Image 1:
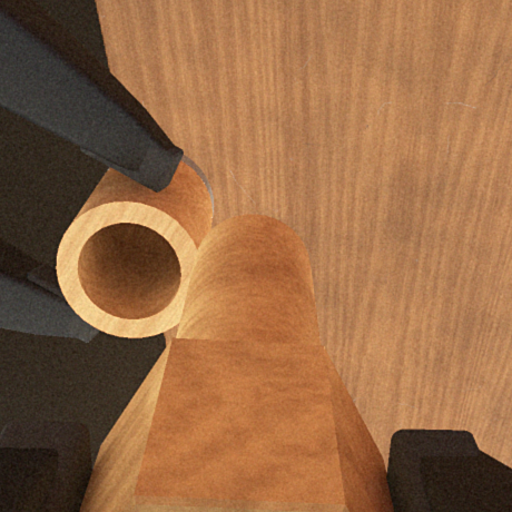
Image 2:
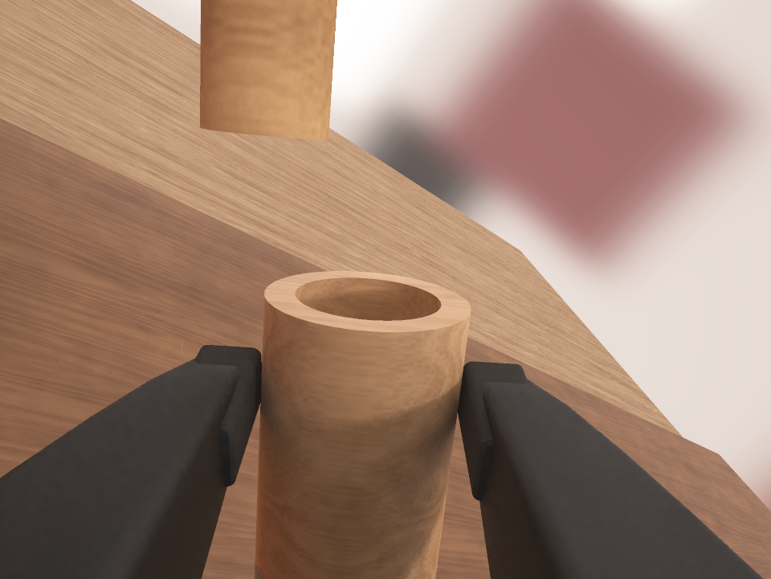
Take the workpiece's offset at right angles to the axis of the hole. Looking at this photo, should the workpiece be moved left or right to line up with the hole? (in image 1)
It should be moved left.

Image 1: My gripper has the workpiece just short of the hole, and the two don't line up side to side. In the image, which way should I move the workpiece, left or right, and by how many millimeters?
Left, 24.3 mm

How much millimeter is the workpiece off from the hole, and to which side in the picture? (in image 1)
24.3 mm to the right

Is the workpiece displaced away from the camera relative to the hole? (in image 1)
No
